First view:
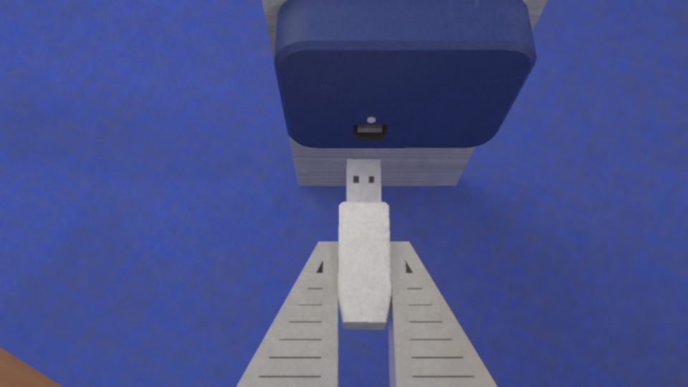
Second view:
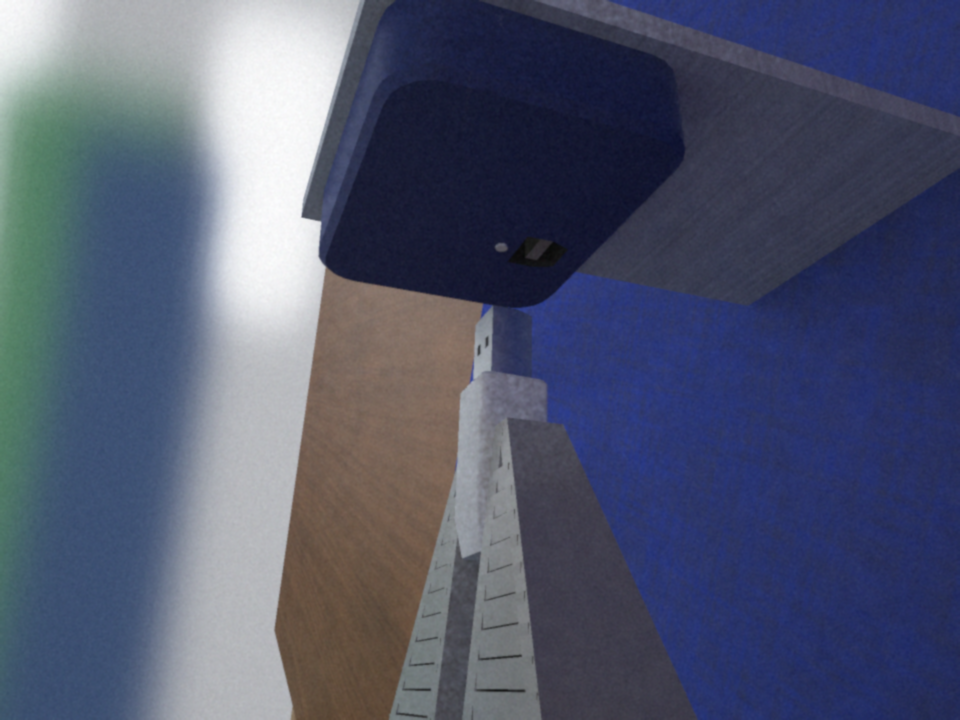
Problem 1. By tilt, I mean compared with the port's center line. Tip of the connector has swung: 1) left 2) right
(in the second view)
2
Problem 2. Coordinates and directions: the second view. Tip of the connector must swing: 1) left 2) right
1
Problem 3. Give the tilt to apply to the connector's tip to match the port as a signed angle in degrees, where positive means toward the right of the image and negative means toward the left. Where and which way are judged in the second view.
-2.0°
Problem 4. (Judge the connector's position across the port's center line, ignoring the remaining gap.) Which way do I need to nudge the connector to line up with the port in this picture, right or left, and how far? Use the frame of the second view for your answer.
Right, 5.9 mm
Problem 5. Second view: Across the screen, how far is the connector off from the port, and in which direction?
5.9 mm to the left
